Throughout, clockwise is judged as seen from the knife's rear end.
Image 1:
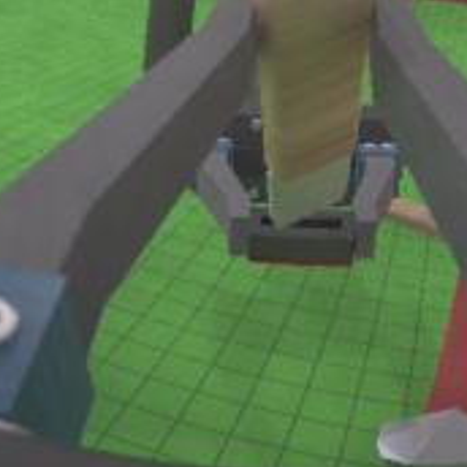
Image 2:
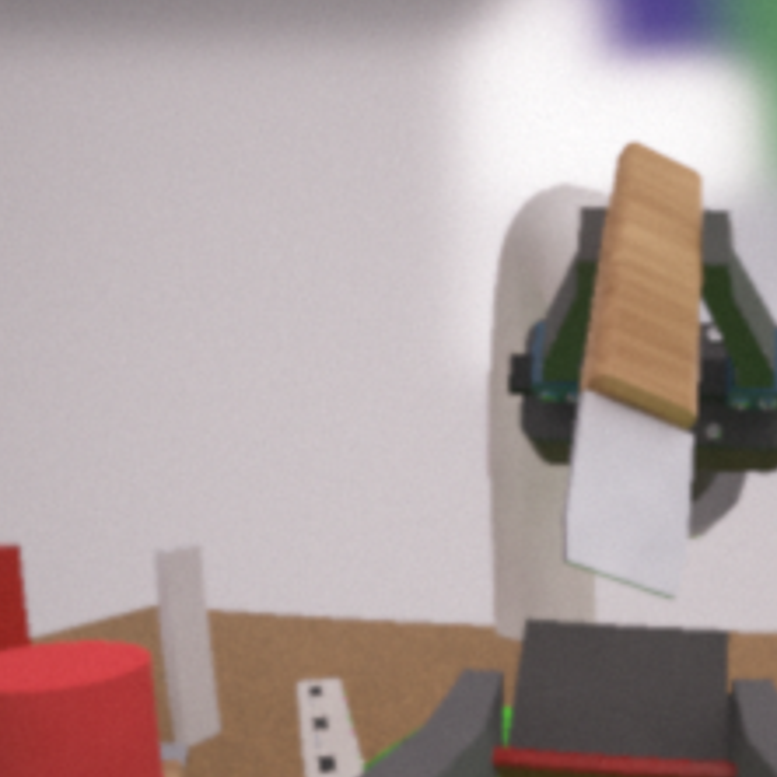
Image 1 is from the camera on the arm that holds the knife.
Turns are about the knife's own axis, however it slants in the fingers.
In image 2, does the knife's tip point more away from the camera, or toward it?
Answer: Toward

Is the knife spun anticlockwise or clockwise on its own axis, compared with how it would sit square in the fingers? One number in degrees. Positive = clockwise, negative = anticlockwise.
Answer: -31

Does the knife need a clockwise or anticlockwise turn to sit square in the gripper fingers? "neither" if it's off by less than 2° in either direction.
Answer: Clockwise
